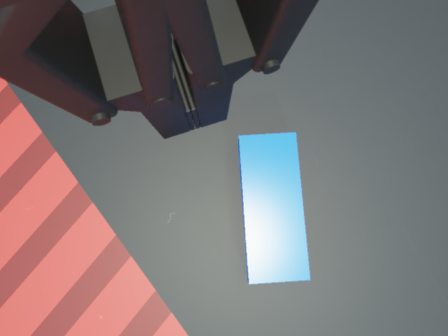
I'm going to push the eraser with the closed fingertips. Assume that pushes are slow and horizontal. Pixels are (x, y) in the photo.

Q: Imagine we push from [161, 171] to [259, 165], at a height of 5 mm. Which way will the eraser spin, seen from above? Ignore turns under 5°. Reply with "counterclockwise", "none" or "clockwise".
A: clockwise
